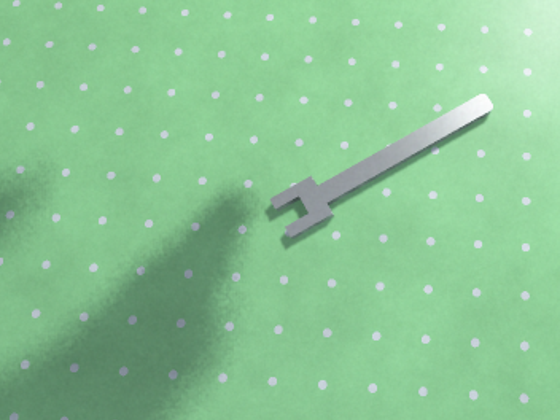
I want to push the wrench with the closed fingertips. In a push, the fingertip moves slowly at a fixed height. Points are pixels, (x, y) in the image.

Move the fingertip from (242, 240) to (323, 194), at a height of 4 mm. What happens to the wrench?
It slides along with almost no turn.
